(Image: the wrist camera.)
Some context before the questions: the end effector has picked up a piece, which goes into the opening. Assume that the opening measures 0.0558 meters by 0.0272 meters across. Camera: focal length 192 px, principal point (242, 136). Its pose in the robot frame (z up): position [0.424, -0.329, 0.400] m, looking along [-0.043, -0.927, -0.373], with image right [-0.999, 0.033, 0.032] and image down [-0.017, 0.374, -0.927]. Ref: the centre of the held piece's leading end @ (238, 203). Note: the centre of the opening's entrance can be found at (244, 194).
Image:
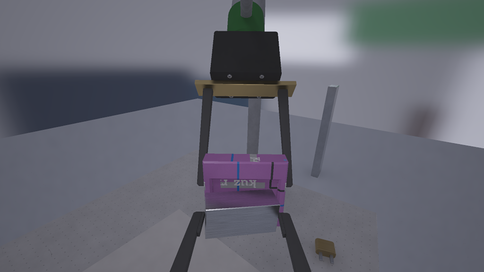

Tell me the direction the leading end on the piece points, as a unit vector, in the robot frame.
[0.16, -0.99, -0.04]
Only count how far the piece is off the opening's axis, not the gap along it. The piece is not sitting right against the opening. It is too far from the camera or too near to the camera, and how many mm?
Too far from the camera, by 4.4 mm.
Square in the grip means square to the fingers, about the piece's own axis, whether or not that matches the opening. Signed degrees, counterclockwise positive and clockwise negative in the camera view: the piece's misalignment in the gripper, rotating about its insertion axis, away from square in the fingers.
-4°
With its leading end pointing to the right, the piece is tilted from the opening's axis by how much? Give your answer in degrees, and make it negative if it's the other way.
-12
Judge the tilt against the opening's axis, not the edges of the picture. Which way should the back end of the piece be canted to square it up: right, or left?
It should be canted left.
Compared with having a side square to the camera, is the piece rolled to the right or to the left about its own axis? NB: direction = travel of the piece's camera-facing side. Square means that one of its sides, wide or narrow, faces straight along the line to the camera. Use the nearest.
right
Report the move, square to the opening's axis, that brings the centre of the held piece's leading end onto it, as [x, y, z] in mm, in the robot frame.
[-5.3, 0.1, 4.5]
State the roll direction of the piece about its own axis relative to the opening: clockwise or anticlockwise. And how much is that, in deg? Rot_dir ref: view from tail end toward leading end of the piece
clockwise, 4°
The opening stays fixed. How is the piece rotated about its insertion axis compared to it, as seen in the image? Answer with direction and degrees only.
clockwise 4 degrees
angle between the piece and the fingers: 12°
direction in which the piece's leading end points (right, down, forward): [-0.19, -0.33, 0.92]
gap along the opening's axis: 6.6 mm
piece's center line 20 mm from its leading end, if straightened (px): (237, 222)
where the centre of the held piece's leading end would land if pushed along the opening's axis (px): (238, 198)
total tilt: 12°
